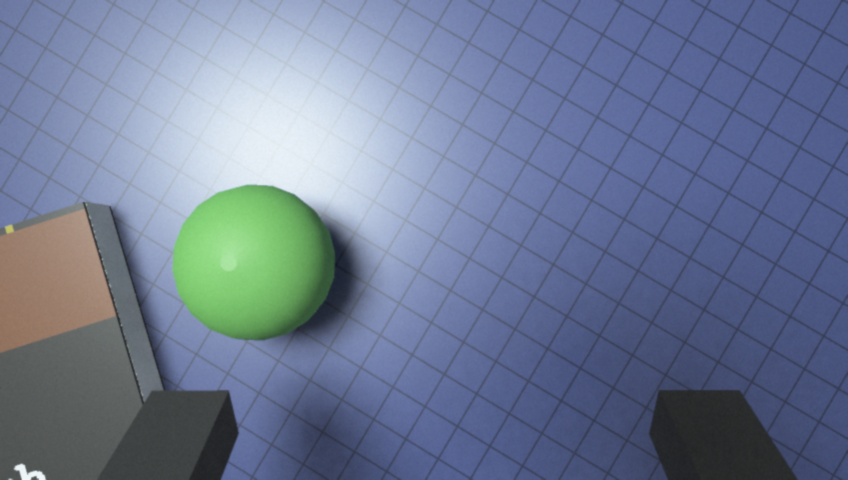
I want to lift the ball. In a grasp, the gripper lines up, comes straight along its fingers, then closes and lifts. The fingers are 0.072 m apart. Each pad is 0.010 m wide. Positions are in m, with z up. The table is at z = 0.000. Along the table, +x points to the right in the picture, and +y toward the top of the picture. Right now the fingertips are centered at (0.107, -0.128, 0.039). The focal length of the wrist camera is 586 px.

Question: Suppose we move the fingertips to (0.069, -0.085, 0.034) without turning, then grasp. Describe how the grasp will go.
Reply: The fingers miss it, and close on air.
